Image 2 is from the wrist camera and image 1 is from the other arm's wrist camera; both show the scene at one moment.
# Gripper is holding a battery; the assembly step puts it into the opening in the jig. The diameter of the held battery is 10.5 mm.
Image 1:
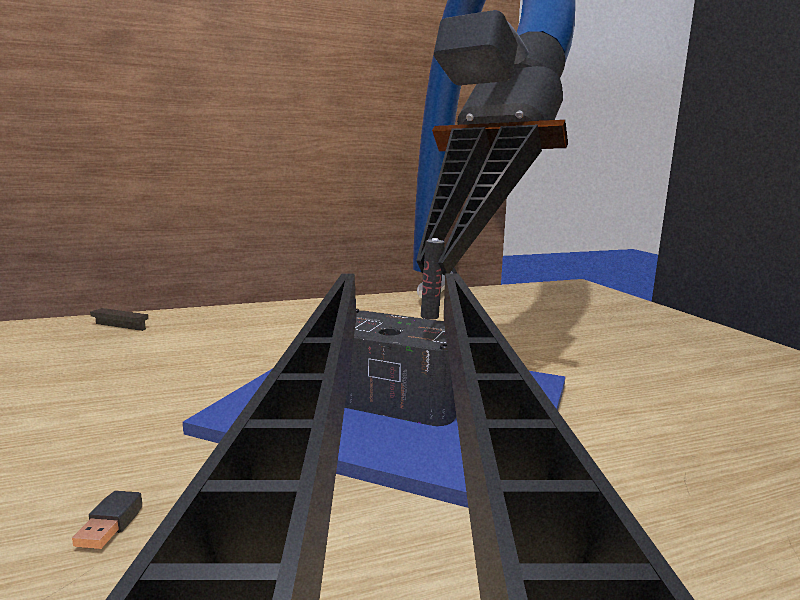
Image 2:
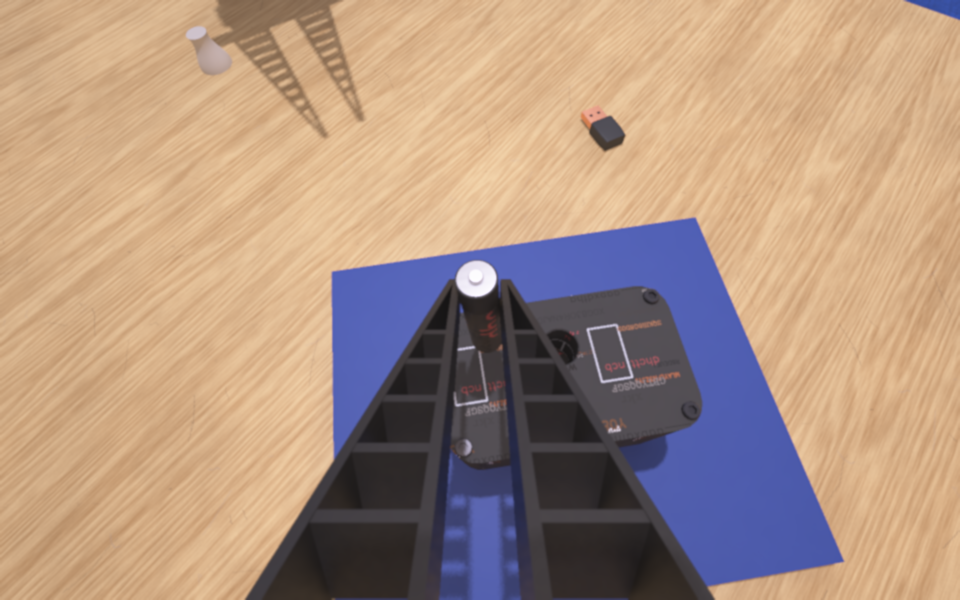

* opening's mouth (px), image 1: (389, 331)
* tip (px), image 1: (429, 317)
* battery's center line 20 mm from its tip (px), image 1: (432, 283)
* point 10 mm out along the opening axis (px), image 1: (390, 315)
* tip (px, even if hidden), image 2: (487, 338)
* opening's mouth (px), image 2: (560, 347)
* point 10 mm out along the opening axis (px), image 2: (564, 337)
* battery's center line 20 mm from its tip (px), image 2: (483, 315)
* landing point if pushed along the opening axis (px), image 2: (487, 350)
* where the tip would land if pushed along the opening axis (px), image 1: (428, 339)
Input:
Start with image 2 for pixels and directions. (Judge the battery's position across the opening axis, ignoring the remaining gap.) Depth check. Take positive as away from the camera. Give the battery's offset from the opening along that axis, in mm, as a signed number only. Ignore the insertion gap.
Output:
-7
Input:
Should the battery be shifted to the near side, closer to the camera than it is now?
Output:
No
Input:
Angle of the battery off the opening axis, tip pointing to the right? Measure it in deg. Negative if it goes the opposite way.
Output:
2
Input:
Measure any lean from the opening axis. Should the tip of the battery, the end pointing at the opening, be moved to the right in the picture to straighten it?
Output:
No
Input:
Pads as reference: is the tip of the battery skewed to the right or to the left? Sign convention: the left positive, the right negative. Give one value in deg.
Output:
-4
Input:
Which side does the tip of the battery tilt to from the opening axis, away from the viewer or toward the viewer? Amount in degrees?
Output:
away, 1 degree
